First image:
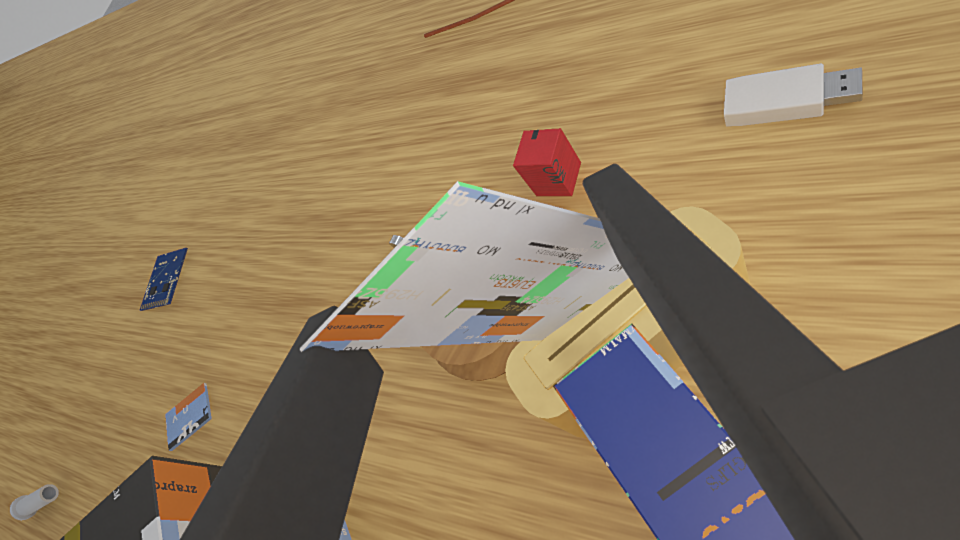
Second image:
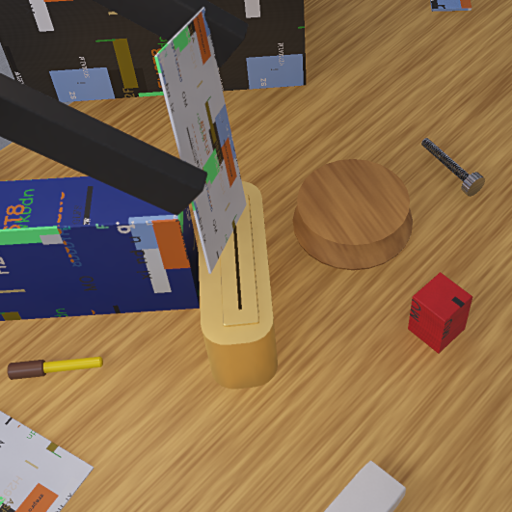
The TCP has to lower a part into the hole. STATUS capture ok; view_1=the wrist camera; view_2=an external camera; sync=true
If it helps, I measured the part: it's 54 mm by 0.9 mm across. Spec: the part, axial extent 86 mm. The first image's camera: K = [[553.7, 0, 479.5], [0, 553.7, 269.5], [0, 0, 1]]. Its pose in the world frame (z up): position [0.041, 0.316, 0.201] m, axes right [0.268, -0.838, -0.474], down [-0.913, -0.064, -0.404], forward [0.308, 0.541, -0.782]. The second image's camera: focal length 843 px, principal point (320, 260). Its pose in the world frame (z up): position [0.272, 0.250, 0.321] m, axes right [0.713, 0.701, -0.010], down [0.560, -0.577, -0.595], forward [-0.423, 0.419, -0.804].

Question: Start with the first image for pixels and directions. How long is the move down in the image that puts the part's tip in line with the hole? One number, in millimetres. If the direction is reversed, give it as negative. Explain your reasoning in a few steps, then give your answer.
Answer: Lower end at (604, 293), hole at (612, 304)
Gap along the axis ≈ 12.7 mm
Pushed straight in, it lands at (616, 308)
Its miss has a component of 5.0 px down in the image
Scale that way ≈ 2.92 px/mm
Offset = 5.0 / 2.92 = 1.7 mm
Answer: -1.7
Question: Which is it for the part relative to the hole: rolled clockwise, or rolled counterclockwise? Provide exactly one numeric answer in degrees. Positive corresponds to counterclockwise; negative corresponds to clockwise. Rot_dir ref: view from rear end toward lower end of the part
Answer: -15
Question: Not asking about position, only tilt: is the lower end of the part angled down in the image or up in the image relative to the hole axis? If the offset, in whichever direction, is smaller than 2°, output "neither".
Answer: up
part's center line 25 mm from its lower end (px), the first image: (556, 290)
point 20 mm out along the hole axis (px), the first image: (593, 279)
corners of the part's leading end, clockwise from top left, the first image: (544, 335), (674, 241), (675, 244), (545, 338)
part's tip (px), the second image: (229, 237)
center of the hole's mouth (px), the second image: (236, 255)
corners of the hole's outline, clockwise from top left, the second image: (231, 207), (235, 207), (241, 307), (238, 308)
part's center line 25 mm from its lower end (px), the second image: (216, 182)
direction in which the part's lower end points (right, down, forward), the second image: [0.14, 0.84, 0.52]
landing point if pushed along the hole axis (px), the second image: (231, 255)
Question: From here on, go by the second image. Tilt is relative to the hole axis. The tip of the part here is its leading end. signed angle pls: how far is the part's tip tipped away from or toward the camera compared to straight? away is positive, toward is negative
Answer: -23°
